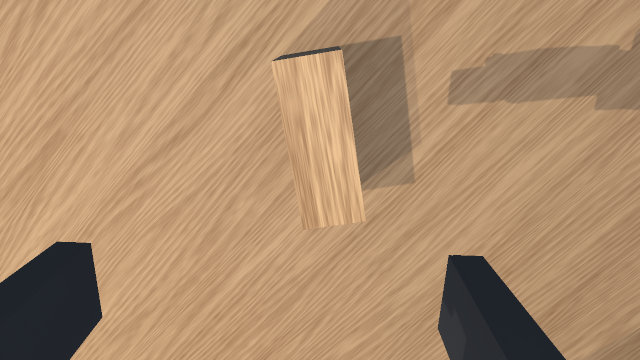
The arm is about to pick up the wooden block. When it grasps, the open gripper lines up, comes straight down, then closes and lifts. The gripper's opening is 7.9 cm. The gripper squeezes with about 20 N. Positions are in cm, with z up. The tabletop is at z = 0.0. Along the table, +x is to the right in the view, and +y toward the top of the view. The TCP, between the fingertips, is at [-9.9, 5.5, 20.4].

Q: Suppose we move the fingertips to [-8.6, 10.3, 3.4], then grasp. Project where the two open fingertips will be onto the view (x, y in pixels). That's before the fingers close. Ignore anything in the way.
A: [255, 43] and [394, 48]

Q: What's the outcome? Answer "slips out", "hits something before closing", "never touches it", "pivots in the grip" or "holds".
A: holds

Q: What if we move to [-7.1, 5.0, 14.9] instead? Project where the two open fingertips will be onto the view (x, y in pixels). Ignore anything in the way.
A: [258, 208] and [480, 216]
